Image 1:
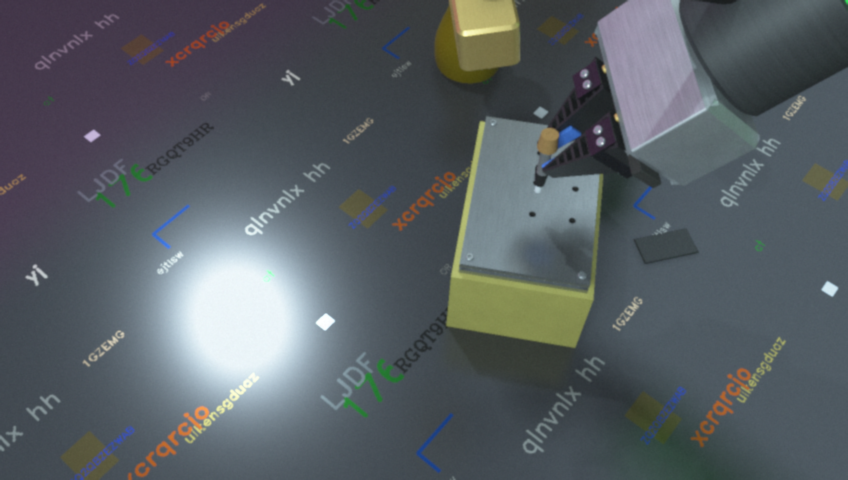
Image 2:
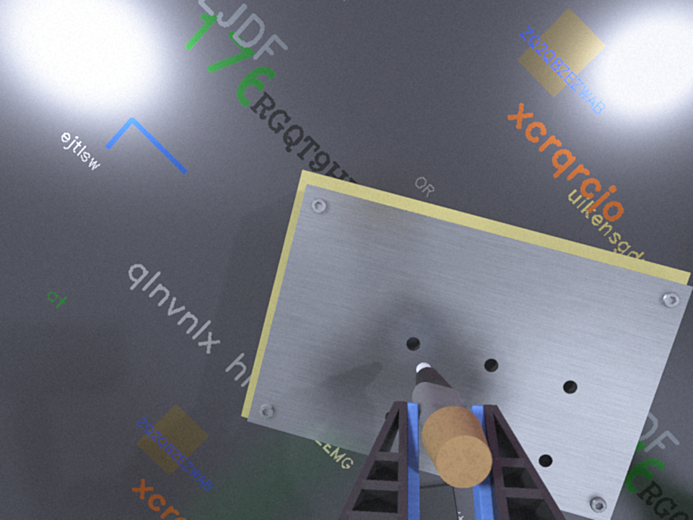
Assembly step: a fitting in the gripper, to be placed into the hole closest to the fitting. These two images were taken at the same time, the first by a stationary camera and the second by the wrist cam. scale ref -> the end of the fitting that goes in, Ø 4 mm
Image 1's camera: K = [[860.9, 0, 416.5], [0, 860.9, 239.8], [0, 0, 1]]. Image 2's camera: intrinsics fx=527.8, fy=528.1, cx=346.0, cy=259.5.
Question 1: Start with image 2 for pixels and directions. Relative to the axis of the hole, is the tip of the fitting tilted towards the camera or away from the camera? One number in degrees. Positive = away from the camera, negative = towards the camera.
-2.0
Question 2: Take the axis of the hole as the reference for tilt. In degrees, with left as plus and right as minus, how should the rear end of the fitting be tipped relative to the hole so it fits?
+3.6°
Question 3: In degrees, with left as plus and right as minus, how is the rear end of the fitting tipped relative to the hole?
-3.6°
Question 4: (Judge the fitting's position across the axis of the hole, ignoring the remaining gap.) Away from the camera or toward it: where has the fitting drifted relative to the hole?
Away from it
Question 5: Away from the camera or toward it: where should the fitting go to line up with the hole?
Toward it
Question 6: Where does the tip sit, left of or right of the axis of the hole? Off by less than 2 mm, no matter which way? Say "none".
none
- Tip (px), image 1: (537, 190)
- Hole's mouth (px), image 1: (532, 214)
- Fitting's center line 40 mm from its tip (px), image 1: (547, 146)
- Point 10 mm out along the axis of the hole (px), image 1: (534, 205)
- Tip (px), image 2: (423, 369)
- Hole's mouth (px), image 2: (413, 343)
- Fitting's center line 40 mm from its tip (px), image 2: (453, 437)
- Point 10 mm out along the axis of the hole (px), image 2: (415, 353)
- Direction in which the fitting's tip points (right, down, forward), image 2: [0.00, -0.13, 0.99]
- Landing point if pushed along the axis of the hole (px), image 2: (417, 346)
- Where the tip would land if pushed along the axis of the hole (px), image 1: (533, 212)
